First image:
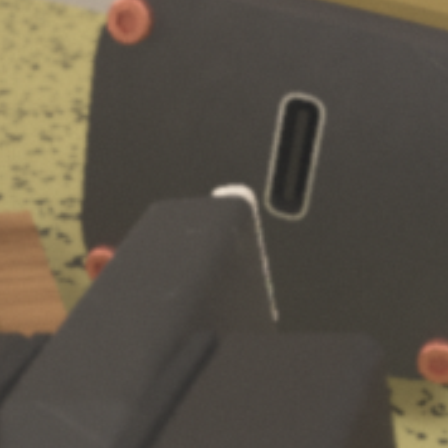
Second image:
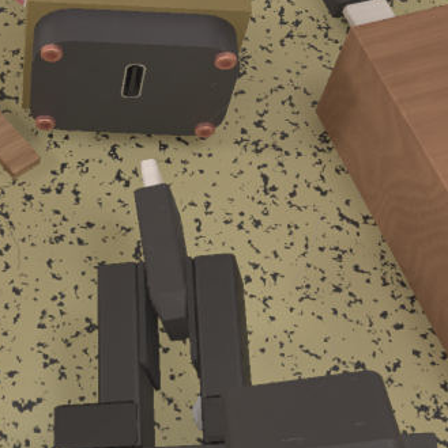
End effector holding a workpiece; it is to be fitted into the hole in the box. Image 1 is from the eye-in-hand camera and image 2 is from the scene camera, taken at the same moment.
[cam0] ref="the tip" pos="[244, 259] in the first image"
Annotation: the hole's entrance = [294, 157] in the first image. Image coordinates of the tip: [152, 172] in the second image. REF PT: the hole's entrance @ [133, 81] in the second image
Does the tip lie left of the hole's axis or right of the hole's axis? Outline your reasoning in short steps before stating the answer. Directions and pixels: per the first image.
Tip at [244, 259], hole at [294, 157]
Gap along the axis ≈ 34.1 mm
Pushed straight in, it lands at [328, 156]
Its miss has a component of 34.5 px right
Scale that way ≈ 7.02 px/mm
Offset = 34.5 / 7.02 = 4.9 mm
Final answer: Right

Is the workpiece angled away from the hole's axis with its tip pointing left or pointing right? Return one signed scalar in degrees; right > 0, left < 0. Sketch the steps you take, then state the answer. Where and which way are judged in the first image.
Tip at [244, 259]
10 mm back along its center line: [221, 305]
If it were straight, that would be at [211, 302]
The difference has a component of 10.2 px right
At about 9.6 px/mm, that's 10.2 / 9.6 = 1.1 mm
Its rear end leans asin(1.1 / 10) = 6° that way, so its tip points left
Final answer: -6

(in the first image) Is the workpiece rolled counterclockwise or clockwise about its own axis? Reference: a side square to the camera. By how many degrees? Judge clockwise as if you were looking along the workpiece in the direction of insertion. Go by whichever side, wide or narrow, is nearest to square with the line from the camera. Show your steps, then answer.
Across its tip, its midline runs from [224, 261] to [265, 258]
Square to the camera, that would run from [225, 249] to [264, 269]
So it's rolled about 34° counterclockwise
Final answer: 34 degrees counterclockwise

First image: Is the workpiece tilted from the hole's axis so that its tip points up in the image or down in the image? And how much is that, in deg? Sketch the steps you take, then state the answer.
Tip at [244, 259]
10 mm back along its center line: [221, 305]
If it were straight, that would be at [211, 302]
The difference has a component of 2.4 px down in the image
At about 9.42 px/mm, that's 2.4 / 9.42 = 0.3 mm
Its rear end leans asin(0.3 / 10) = 2° that way, so its tip points up in the image
Final answer: 2 degrees up

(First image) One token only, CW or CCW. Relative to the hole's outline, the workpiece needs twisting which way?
CW
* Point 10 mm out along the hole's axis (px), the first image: [271, 182]
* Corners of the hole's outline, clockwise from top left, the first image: [286, 94], [323, 103], [301, 218], [266, 209]
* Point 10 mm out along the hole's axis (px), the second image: [133, 107]
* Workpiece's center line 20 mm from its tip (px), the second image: [162, 232]
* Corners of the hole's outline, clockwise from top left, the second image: [127, 64], [144, 65], [138, 97], [121, 96]
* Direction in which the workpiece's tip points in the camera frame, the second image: [-0.08, -0.81, 0.59]
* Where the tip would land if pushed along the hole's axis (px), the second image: [148, 79]

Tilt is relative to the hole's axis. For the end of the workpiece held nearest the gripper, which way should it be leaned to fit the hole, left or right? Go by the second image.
left

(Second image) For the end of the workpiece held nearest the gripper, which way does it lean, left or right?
right
